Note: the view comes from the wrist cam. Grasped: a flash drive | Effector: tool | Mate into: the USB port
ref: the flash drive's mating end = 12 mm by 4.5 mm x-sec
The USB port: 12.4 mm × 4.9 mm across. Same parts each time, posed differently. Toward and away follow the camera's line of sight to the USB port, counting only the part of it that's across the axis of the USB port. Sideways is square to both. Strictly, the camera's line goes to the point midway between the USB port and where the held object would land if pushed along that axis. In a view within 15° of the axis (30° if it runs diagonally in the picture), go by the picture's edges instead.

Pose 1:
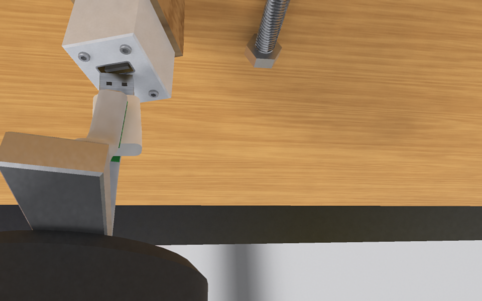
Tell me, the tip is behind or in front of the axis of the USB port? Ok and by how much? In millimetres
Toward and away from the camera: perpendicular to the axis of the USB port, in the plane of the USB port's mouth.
2 mm behind

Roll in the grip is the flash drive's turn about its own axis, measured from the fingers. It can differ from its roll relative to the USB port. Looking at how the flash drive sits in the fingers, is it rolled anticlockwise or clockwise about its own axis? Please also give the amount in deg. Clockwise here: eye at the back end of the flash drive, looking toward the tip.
1° clockwise

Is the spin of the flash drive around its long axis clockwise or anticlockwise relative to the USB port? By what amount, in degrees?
28° clockwise
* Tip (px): (116, 77)
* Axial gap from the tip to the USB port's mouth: 2 mm

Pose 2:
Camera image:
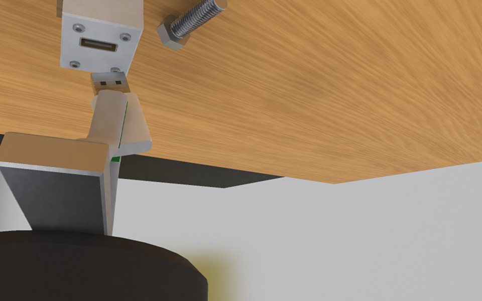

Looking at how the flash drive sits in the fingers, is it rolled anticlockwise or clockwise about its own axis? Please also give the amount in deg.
4° clockwise

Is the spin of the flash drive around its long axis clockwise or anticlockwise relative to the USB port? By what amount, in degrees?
4° anticlockwise
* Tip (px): (107, 76)
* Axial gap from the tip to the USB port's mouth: 13 mm

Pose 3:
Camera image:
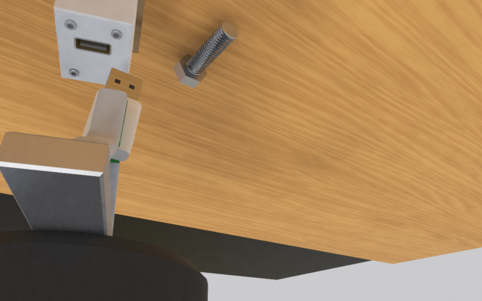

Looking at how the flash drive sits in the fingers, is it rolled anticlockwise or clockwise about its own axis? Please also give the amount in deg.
15° clockwise

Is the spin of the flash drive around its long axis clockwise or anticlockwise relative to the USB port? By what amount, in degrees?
13° clockwise
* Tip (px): (126, 76)
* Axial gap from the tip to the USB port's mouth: 13 mm

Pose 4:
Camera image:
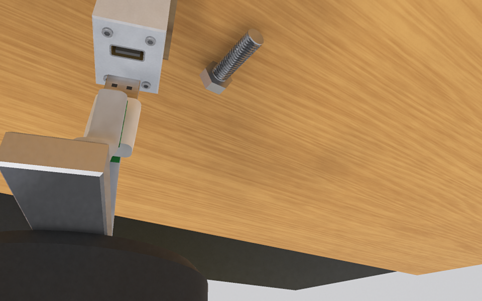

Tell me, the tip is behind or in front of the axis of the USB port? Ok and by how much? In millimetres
1 mm behind

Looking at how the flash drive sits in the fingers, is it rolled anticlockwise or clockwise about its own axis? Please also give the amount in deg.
0°

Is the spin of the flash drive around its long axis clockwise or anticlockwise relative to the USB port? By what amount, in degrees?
0°
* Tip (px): (124, 81)
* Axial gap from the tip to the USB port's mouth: 14 mm
